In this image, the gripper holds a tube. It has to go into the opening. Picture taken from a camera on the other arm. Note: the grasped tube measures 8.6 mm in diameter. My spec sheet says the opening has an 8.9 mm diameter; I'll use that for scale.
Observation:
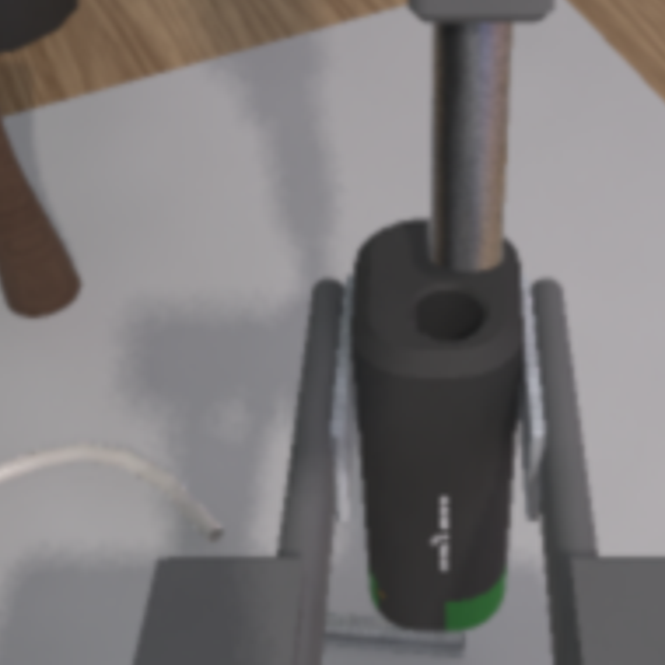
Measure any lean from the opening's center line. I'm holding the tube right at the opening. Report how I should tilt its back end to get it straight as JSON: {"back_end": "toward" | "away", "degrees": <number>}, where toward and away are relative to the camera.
{"back_end": "toward", "degrees": 18}
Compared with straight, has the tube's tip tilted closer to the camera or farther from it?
Closer to the camera.
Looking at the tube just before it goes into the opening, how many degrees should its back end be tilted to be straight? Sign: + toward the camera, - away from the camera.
+18°
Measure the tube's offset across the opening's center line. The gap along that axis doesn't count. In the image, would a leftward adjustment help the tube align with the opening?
Yes
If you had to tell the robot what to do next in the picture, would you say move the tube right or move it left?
I'd say move it left.
